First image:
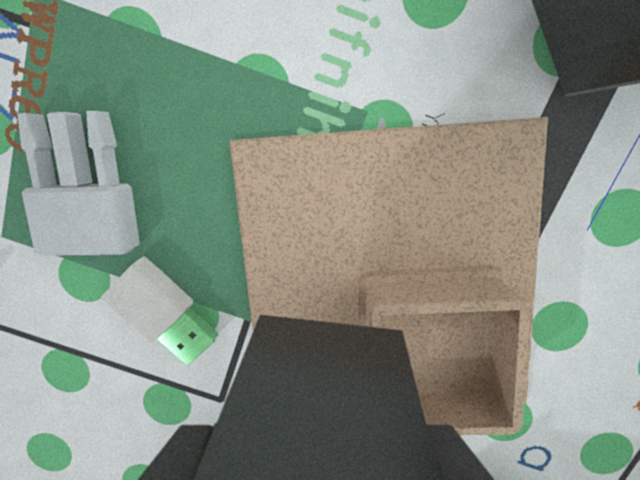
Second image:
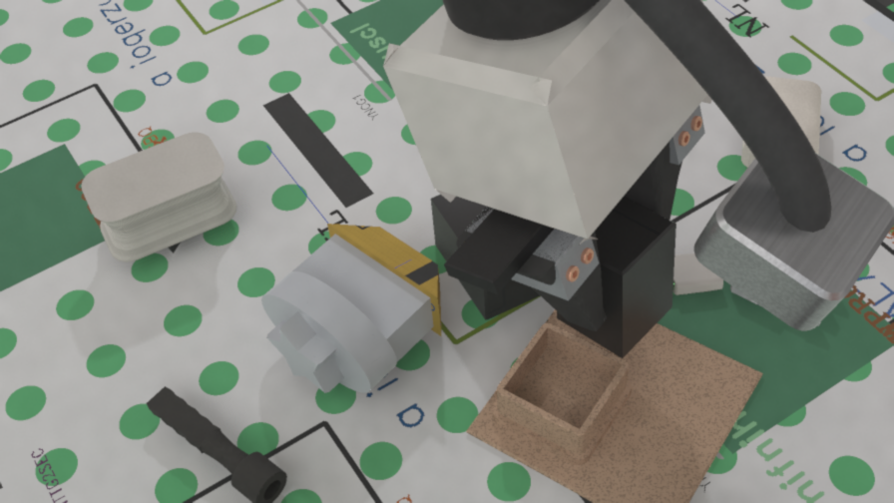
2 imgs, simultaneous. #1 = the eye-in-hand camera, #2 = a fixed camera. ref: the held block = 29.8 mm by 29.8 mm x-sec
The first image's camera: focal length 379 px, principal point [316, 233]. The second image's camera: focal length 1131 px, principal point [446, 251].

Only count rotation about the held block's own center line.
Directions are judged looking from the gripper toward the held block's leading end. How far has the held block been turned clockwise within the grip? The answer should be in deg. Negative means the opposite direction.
5
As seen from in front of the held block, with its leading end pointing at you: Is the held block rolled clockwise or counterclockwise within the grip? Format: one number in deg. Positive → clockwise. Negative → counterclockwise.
-5
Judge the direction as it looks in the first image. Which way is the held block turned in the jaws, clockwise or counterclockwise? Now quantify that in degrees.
5° clockwise
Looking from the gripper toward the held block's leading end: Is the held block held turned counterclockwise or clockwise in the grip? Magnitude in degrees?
5° clockwise
